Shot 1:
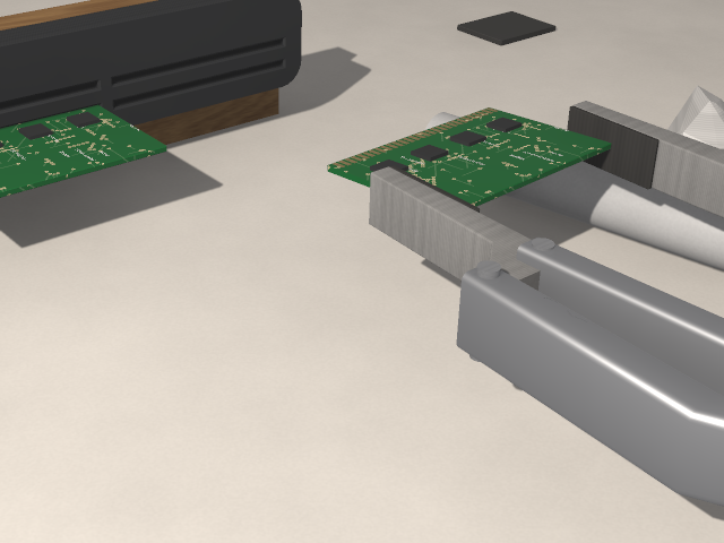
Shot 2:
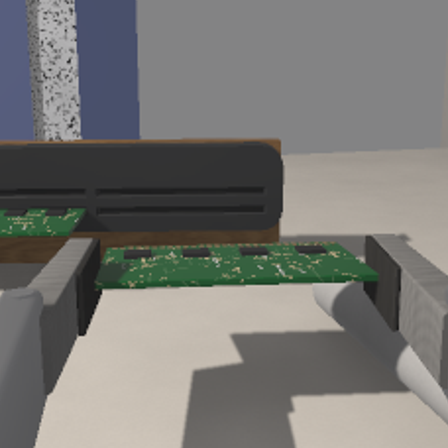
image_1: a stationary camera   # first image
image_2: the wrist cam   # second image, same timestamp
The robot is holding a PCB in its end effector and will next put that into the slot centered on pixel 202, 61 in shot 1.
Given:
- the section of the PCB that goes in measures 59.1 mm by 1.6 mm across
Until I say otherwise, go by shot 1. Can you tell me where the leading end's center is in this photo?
(412, 137)

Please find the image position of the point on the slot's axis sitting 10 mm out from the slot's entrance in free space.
(222, 70)

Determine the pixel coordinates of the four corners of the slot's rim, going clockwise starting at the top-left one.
(114, 78), (282, 39), (282, 45), (115, 84)

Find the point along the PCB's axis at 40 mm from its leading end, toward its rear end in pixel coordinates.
(534, 177)

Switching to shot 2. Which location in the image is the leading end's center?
(222, 247)

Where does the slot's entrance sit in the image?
(180, 192)

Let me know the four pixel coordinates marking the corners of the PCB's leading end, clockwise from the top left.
(111, 247), (331, 241), (331, 247), (111, 253)

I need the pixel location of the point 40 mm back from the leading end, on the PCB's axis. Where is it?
(238, 281)

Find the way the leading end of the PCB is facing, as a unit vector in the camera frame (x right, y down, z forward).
[-0.06, -0.17, 0.98]

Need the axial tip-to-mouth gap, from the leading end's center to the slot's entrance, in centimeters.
7.68 cm

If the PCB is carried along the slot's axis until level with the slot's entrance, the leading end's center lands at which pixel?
(216, 194)

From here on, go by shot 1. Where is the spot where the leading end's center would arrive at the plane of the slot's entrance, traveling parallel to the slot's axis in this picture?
(238, 55)

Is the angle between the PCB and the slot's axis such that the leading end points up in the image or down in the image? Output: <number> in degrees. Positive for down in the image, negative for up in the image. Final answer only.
+5.1

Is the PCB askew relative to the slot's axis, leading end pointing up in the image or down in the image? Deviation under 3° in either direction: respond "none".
down

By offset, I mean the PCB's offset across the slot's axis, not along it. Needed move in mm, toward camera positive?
11.1 mm

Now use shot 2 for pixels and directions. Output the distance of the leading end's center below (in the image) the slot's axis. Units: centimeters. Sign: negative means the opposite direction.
+0.07
